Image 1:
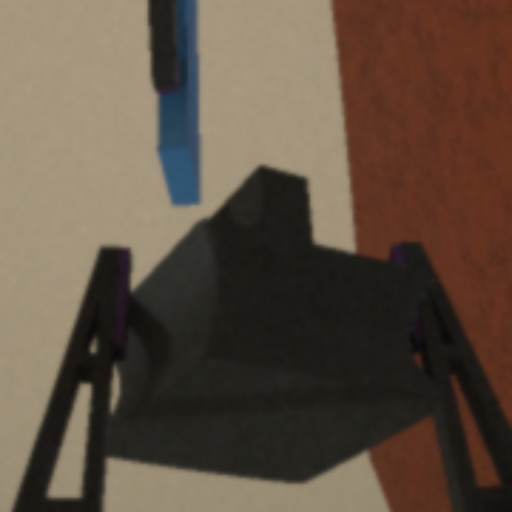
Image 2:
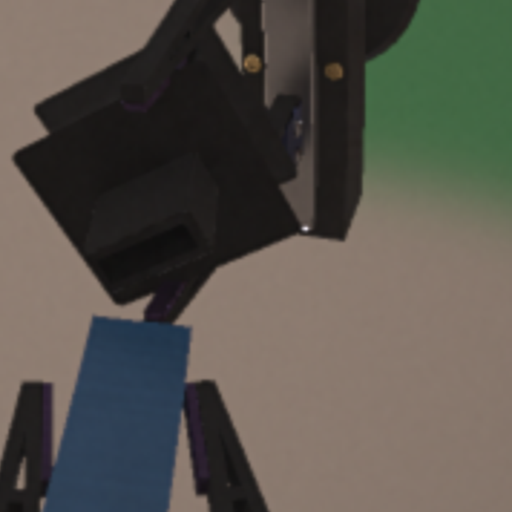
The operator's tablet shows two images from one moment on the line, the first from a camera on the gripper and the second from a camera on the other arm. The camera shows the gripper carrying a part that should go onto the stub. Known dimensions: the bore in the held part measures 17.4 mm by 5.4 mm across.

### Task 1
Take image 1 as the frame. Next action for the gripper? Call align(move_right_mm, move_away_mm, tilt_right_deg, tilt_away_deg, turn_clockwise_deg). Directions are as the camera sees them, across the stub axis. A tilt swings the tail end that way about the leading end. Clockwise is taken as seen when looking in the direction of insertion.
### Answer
align(-12.2, 0.7, 0, 0, -34)
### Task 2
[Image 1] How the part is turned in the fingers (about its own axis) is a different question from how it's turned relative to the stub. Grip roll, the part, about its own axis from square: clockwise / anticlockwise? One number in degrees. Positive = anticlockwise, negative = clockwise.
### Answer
-26
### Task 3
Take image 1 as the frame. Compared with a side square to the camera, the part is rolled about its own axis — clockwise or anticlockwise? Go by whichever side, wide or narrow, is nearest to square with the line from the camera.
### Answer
clockwise
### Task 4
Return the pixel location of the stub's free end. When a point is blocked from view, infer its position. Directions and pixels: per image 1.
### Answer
(179, 178)
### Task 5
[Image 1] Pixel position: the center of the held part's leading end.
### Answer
(252, 203)
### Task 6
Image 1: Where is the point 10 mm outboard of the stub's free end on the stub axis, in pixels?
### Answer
(179, 227)
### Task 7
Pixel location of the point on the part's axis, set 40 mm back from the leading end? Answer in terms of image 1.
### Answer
(262, 429)
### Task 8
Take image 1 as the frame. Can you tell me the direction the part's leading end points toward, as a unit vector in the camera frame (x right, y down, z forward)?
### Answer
[0.03, -0.74, 0.67]
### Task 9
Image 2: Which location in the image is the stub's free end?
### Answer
(141, 332)
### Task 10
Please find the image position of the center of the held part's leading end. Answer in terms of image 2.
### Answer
(146, 254)
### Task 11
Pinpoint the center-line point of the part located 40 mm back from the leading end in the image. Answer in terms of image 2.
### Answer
(166, 142)
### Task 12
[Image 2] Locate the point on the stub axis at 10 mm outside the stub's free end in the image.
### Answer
(147, 297)
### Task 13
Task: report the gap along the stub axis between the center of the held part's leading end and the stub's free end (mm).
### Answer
6.0 mm
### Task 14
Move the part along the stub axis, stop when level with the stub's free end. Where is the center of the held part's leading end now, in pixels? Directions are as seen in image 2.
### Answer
(142, 275)
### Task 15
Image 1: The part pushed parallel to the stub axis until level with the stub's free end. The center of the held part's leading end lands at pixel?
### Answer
(251, 174)
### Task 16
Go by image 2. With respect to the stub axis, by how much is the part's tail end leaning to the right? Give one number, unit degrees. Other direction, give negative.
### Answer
0
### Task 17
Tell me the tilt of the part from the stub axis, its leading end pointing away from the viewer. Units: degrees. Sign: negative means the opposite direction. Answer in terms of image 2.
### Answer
0
